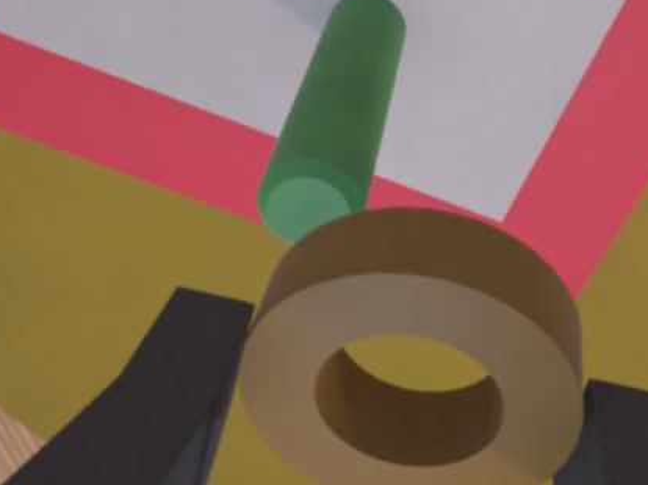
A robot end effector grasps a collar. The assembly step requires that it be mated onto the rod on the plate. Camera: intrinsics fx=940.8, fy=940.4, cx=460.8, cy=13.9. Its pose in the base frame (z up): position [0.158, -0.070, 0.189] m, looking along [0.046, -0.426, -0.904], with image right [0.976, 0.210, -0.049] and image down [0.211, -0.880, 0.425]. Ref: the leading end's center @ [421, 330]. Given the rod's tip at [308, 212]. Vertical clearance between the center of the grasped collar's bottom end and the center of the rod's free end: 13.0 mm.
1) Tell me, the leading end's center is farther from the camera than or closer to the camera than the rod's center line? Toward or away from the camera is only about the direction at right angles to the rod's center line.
farther

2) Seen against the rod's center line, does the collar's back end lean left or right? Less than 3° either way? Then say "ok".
ok

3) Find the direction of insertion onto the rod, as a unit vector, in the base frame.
[0.00, 0.00, -1.00]

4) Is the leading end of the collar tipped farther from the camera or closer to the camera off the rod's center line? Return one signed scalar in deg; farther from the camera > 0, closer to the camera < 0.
-4

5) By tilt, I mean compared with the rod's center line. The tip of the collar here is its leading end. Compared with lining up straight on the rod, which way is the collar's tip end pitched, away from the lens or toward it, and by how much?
Toward the lens, 4°

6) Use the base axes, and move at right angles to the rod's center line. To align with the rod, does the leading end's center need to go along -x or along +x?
-x

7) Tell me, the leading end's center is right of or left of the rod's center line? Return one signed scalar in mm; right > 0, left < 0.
20

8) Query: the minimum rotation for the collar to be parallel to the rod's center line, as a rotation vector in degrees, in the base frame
[-4, 2, 0]

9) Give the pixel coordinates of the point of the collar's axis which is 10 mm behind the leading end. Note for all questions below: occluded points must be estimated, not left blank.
[411, 388]

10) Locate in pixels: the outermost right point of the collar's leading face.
[576, 365]

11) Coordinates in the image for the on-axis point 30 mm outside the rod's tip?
[259, 364]

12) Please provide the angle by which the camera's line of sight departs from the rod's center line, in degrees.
39

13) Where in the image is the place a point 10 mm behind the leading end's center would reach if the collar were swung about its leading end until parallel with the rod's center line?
[414, 385]

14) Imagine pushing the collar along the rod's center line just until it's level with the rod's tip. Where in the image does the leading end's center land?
[428, 268]
